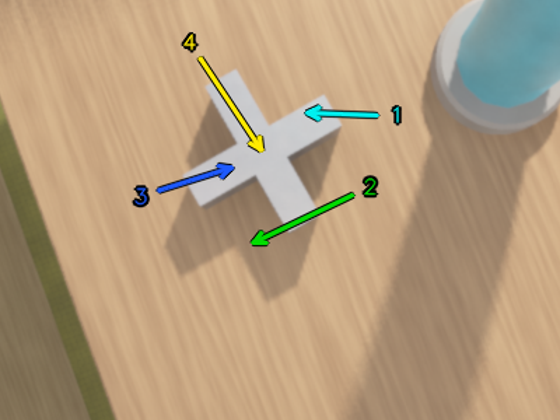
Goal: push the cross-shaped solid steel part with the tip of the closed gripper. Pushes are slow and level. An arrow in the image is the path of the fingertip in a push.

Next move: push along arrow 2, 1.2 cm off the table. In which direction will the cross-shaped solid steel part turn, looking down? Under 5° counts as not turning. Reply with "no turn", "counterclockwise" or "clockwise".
clockwise

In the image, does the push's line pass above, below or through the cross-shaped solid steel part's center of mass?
Below it

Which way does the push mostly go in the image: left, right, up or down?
left

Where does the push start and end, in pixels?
From (352, 195) to (253, 242)
